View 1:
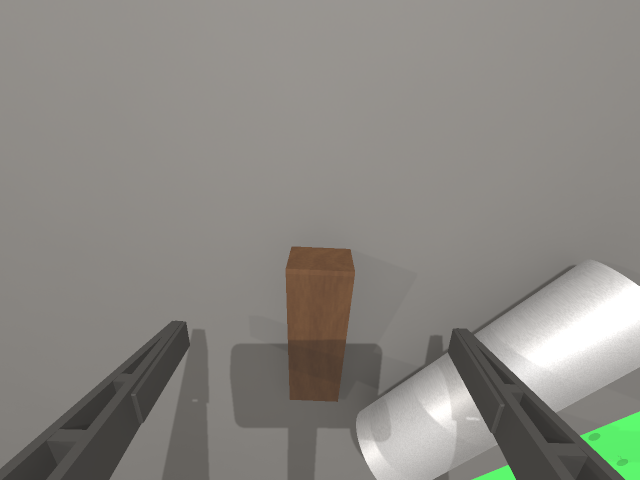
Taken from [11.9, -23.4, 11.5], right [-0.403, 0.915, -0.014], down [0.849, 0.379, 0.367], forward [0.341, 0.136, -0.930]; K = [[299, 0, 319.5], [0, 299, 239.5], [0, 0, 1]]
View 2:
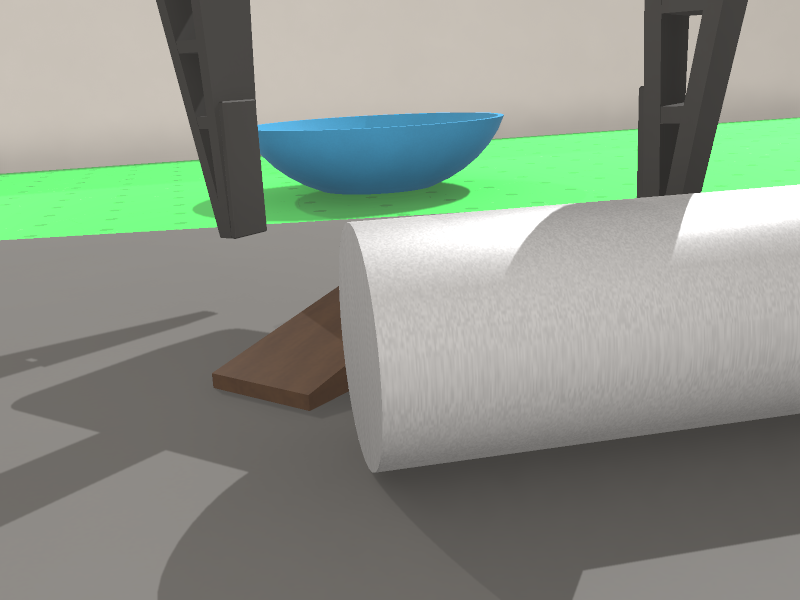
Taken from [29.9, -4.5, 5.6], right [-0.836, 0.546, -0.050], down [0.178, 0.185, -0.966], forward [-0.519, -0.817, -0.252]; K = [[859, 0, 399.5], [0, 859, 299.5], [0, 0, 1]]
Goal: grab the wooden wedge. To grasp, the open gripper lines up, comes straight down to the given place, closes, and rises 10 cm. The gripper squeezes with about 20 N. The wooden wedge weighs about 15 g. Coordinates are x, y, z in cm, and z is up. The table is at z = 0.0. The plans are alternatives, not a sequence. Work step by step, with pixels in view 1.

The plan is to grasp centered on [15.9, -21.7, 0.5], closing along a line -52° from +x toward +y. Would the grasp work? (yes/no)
Open fingertips: [198, 268] and [455, 209]
Their height above the table: 0.5 cm
Way in: clear.
The fingers overlap it by 1.5 cm from their tips.
They meet a corner or a slope.
That's too steep for friction to hold.
Answer: no

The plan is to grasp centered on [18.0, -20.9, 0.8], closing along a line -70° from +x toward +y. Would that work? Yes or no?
Open fingertips: [191, 285] and [443, 299]
Their height above the table: 0.8 cm
Way in: clear.
The fingers overlap it by 1.0 cm from their tips.
Width at the pads: 2.4 cm
Once gripped, the pads press on it head-on.
Weight: about 15 g
Center of mass: [317, 320], 1.5 cm horizontally from the middle of where it's gripped
The pads can hold that.
Answer: Yes

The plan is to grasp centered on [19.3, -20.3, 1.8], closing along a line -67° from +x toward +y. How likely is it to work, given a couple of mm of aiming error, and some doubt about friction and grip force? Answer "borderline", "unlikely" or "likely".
Open fingertips: [188, 333] and [449, 340]
Their height above the table: 1.8 cm
Way in: clear.
Between the pads: nothing. They close 0.3 cm short of it.
Answer: unlikely

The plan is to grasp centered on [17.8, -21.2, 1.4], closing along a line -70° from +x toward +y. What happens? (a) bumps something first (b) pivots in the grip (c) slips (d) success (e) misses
Open fingertips: [180, 288] and [446, 303]
Their height above the table: 1.4 cm
Way in: clear.
The fingers overlap it by 0.5 cm from their tips.
Width at the pads: 2.4 cm
Once gripped, the pads press on it head-on.
Weight: about 15 g
Center of mass: [317, 320], 1.7 cm horizontally from the middle of where it's gripped
The pads can hold that.
Answer: d

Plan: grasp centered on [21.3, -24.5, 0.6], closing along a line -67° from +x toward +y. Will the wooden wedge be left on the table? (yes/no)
Open fingertips: [96, 318] and [332, 323]
Their height above the table: 0.6 cm
Way in: a finger hits the wooden wedge at [344, 324].
Answer: yes

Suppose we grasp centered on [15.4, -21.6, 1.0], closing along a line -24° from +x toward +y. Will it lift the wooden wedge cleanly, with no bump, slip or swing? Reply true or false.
Open fingertips: [236, 311] and [447, 134]
Their height above the table: 1.0 cm
Way in: clear.
The fingers overlap it by 1.0 cm from their tips.
They only catch its edge, so the first finger pushes it aside.
Answer: false
